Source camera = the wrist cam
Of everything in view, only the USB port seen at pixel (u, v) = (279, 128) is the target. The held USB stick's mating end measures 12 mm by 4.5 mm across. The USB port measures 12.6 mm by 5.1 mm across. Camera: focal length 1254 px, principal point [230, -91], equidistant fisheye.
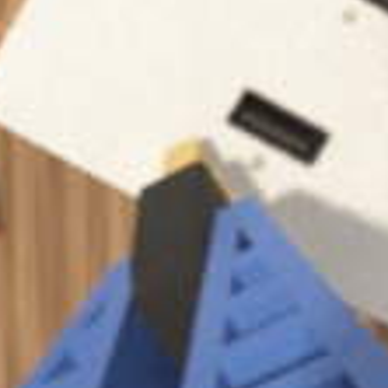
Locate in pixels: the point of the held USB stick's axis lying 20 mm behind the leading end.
[203, 261]
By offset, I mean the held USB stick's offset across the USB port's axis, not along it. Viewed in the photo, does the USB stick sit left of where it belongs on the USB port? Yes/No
Yes
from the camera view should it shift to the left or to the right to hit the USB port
to the right
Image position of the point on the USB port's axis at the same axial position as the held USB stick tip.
[283, 144]
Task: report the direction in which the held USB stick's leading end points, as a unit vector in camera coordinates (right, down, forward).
[-0.01, -0.23, 0.97]
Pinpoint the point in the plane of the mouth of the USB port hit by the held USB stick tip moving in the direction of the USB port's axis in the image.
[202, 163]
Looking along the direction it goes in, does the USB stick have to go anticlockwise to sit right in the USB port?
Yes
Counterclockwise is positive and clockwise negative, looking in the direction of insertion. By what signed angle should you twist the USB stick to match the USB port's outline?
+29.8°
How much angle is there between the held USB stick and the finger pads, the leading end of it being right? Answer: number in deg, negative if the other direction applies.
0.3
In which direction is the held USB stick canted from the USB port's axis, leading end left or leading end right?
Right
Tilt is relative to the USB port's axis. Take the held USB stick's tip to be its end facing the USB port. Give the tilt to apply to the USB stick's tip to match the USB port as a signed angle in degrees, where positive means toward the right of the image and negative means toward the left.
-2.8°
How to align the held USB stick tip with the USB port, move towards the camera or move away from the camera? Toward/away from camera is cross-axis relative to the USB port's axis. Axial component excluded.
Towards
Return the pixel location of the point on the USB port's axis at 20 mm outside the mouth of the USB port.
[294, 187]
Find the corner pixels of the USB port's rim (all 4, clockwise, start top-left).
[246, 87], [331, 134], [310, 167], [225, 121]
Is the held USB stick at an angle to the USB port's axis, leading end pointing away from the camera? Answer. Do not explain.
No
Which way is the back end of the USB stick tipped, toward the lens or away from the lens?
Away from the lens
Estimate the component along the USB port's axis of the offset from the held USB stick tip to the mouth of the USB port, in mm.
6 mm
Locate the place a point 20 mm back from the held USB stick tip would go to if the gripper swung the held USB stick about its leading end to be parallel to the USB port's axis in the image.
[210, 249]
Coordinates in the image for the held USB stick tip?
[204, 181]
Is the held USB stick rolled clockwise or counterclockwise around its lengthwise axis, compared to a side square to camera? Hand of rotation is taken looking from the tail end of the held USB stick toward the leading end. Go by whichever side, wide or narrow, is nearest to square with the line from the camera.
Counterclockwise
